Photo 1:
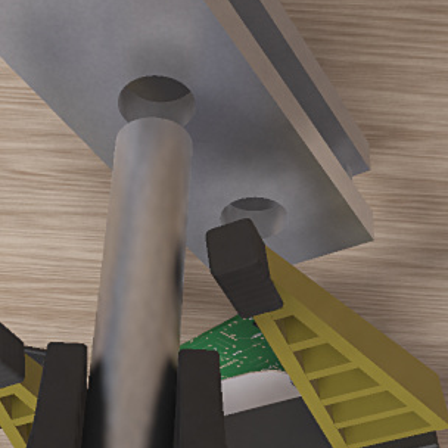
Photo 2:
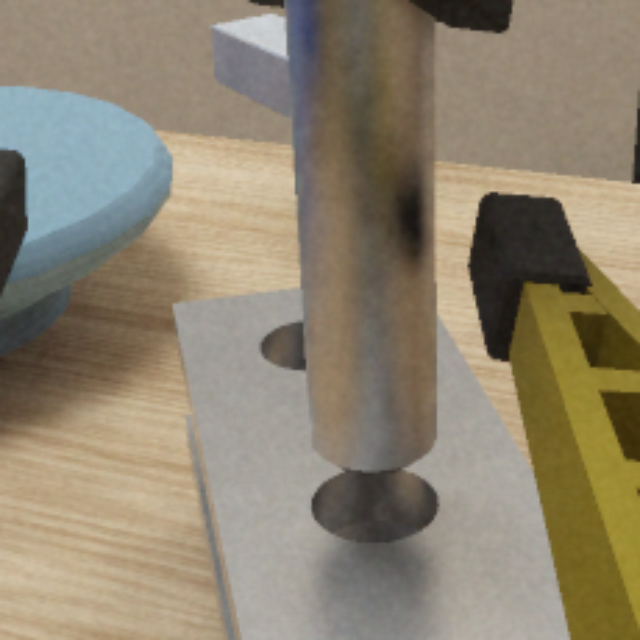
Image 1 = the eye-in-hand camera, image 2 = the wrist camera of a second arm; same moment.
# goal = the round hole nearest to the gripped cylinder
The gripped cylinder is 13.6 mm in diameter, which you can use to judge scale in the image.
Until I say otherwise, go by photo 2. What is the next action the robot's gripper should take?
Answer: It's lined up and straight, so push it straight in.
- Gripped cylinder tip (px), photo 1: (154, 136)
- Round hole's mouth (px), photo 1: (156, 105)
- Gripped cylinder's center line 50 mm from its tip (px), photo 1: (132, 385)
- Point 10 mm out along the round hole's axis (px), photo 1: (153, 147)
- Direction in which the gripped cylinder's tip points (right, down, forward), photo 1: [0.08, -0.88, 0.47]
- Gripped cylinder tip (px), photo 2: (373, 450)
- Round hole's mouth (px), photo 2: (374, 503)
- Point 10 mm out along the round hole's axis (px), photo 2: (372, 427)
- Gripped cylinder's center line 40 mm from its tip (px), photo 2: (362, 92)
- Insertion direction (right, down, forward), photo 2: [0.03, 0.88, 0.47]
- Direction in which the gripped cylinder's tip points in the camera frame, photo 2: [0.03, 0.88, 0.47]
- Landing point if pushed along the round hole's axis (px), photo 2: (375, 504)
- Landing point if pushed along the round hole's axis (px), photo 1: (157, 106)
